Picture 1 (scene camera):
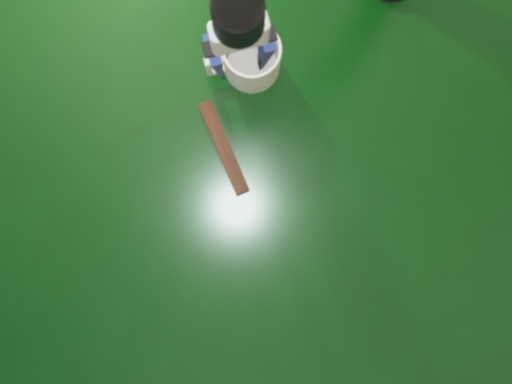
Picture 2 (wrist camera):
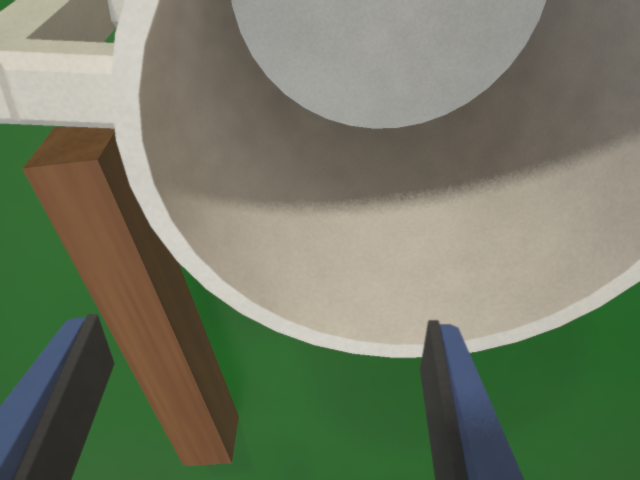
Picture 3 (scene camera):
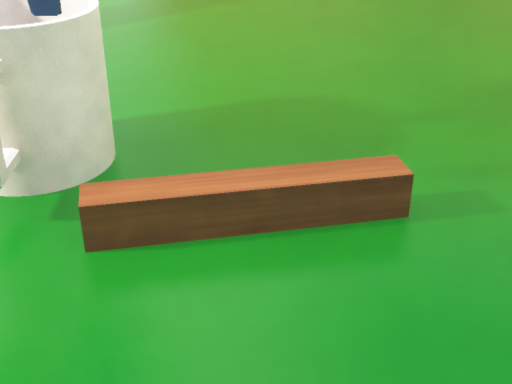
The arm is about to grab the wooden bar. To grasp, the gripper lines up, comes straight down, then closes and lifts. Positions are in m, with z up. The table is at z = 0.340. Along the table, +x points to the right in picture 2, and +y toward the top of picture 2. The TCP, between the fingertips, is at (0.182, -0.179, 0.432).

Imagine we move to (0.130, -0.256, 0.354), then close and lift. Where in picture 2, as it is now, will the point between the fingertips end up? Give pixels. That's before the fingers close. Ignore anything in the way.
(148, 316)

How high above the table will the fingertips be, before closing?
0.014 m

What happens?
It's held firmly, and lifts cleanly.
